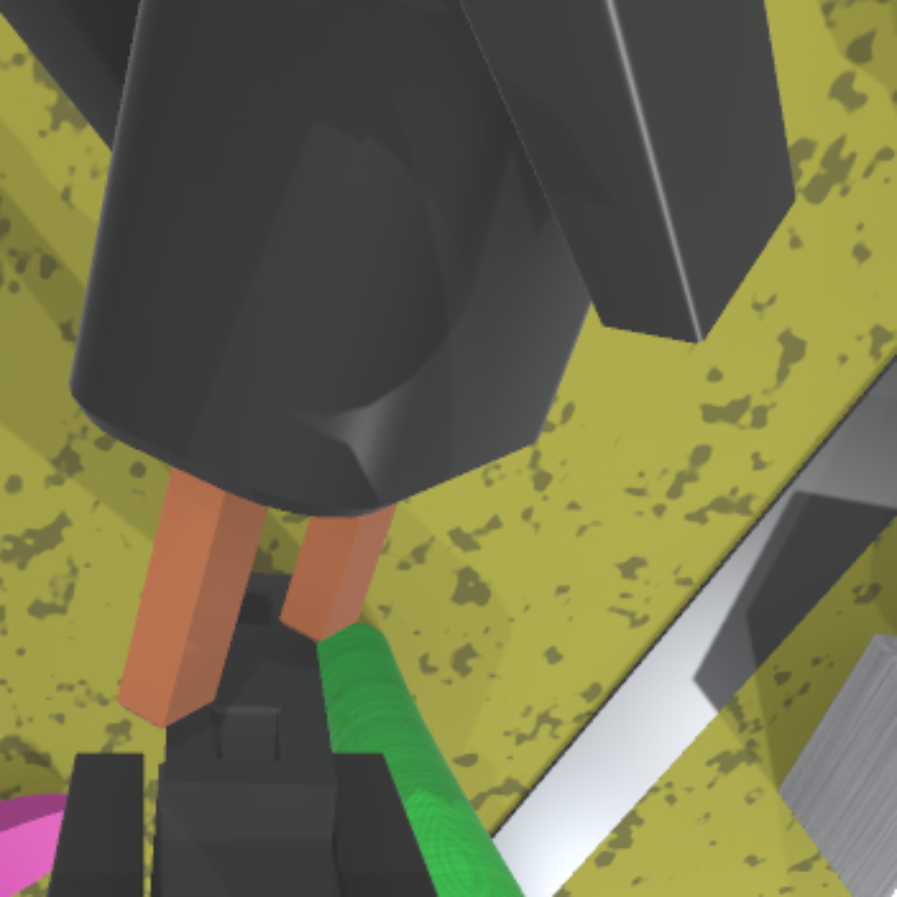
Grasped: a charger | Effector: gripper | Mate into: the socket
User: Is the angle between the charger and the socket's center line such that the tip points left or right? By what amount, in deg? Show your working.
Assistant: Tip at [247, 662]
30 mm back along its center line: [366, 256]
If it were straight, that would be at [266, 242]
The difference has a component of 100.9 px right
At about 15.81 px/mm, that's 100.9 / 15.81 = 6.4 mm
Its tail end leans asin(6.4 / 30) = 12° that way, so its tip points left
So: 12° left
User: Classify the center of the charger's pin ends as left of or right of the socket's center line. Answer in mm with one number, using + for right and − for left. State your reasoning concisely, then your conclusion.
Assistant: Tip at [247, 662], socket at [244, 663]
Gap along the axis ≈ 2.7 mm
Pushed straight in, it lands at [245, 694]
Its miss has a component of 2.4 px right
Scale that way ≈ 12.83 px/mm
Offset = 2.4 / 12.83 = 0.2 mm
So: +0.2
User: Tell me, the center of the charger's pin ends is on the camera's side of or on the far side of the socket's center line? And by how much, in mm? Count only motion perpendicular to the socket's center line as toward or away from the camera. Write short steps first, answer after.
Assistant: Tip at [247, 662], socket at [244, 663]
Gap along the axis ≈ 2.7 mm
Pushed straight in, it lands at [245, 694]
Its miss has a component of 31.0 px towards the camera
Scale that way ≈ 5.96 px/mm
Offset = 31.0 / 5.96 = 5.2 mm
So: 5.2 mm to the camera's side
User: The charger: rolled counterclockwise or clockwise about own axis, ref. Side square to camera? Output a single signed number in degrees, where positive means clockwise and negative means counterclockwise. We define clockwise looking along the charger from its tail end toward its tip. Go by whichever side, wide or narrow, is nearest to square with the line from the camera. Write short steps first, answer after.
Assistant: Across its tip, its midline runs from [225, 651] to [269, 674]
Square to the camera, that would run from [221, 655] to [272, 670]
So it's rolled about 25° clockwise
So: +25
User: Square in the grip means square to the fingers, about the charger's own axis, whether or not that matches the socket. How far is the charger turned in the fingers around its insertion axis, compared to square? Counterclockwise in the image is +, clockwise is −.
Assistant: 15°
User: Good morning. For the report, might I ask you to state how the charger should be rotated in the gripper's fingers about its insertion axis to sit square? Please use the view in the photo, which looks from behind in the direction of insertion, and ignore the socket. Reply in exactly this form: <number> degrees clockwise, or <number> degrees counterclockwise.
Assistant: 15 degrees clockwise
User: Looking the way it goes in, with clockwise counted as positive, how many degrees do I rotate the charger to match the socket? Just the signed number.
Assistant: -34
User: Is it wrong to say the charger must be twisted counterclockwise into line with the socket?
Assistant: No
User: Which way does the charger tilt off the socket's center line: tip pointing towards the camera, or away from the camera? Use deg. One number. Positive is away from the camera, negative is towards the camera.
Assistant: 0
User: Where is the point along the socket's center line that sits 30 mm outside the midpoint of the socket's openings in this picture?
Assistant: [262, 269]
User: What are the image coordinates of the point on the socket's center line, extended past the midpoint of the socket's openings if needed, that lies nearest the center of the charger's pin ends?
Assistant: [246, 632]
